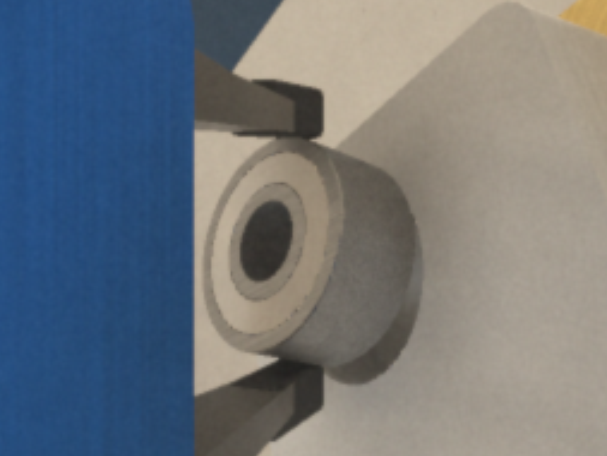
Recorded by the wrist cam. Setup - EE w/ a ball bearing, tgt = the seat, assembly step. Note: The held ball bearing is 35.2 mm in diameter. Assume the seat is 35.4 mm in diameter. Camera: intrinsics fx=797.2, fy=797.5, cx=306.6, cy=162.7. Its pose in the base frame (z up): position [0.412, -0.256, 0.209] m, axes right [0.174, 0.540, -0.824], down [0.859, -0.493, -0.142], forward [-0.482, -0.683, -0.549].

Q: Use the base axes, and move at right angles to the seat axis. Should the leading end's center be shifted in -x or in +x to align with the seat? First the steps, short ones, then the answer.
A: Move down in the image ≈ 2.3 mm, along [0.89, -0.45, 0.00]
Move away from the camera ≈ -0.2 mm, along [-0.45, -0.89, 0.00]
x: 2.3 × 0.89 + -0.2 × -0.45 = 2.1 mm
So: +x
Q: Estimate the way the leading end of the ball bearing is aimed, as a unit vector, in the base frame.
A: [0.08, -0.15, -0.99]
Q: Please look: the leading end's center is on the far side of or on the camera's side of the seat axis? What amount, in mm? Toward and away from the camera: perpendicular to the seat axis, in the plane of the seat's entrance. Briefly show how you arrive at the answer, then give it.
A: Leading end at (336, 261), seat at (351, 275)
Gap along the axis ≈ 3.1 mm
Pushed straight in, it lands at (351, 262)
Its miss has a component of 0.9 px away from the camera
Scale that way ≈ 3.52 px/mm
Offset = 0.9 / 3.52 = 0.3 mm
So: far side, 0.3 mm
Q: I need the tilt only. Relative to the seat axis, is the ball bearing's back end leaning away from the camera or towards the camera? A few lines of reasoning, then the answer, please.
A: Leading end at (336, 261)
10 mm back along its center line: (292, 248)
If it were straight, that would be at (287, 256)
The difference has a component of 3.4 px towards the camera
At about 3.32 px/mm, that's 3.4 / 3.32 = 1.0 mm
Its back end leans asin(1.0 / 10) = 6° that way, so its leading end points away from the camera
So: towards
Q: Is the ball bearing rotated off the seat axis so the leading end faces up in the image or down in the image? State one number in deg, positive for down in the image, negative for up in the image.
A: 8
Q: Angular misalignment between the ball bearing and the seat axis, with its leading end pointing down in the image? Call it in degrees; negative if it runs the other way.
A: 8
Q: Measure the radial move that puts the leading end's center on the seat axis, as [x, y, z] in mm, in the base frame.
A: [2.2, -0.8, 0.0]
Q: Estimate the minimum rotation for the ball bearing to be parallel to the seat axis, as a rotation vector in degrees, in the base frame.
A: [9, 4, 0]
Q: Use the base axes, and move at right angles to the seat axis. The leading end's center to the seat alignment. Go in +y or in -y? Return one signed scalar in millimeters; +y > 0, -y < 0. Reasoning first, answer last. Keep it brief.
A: Move down in the image ≈ 2.3 mm, along [0.89, -0.45, 0.00]
Move away from the camera ≈ -0.2 mm, along [-0.45, -0.89, 0.00]
y: 2.3 × -0.45 + -0.2 × -0.89 = -0.9 mm
So: -0.9
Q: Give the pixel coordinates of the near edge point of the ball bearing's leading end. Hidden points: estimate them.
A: (412, 268)
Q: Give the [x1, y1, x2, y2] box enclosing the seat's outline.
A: [294, 174, 420, 381]
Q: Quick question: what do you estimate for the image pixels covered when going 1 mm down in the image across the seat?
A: 5.9
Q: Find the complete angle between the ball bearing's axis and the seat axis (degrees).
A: 10 degrees
